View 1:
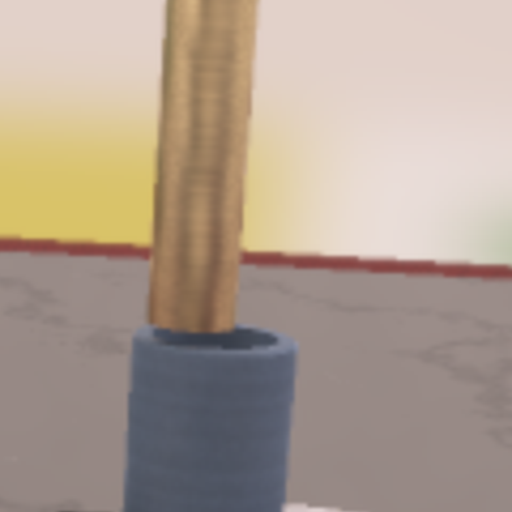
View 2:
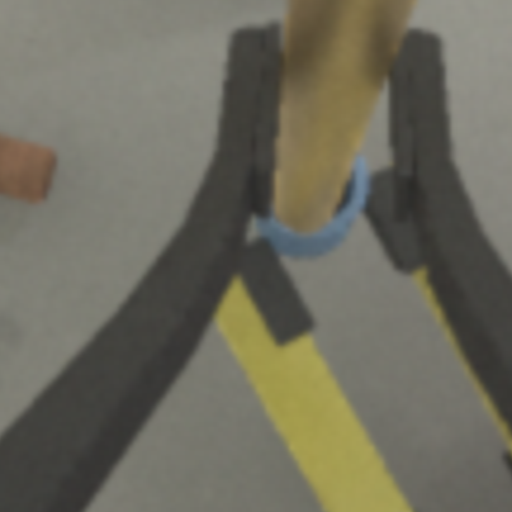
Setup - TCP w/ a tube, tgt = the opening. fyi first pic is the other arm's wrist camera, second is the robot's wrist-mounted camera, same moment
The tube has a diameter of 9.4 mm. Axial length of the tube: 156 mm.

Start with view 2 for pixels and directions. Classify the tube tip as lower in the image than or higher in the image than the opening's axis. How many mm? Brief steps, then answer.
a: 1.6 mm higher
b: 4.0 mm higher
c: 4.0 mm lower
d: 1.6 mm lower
Tip at (304, 204), opening at (310, 180)
Gap along the axis ≈ 1.8 mm
Pushed straight in, it lands at (303, 206)
Its miss has a component of 25.4 px toward the bottom of the picture
Scale that way ≈ 6.28 px/mm
Offset = 25.4 / 6.28 = 4.0 mm
Answer: c

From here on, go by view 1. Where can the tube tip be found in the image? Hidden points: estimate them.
(191, 323)

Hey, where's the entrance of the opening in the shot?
(215, 336)

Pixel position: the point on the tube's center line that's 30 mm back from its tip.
(210, 31)

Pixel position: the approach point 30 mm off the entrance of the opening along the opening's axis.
(235, 51)

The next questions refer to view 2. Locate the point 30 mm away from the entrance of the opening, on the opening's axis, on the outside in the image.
(318, 144)

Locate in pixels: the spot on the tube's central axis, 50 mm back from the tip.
(317, 144)

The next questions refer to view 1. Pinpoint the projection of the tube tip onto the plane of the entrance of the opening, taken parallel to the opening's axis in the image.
(189, 339)

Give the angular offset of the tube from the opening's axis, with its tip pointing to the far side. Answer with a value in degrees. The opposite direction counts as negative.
0
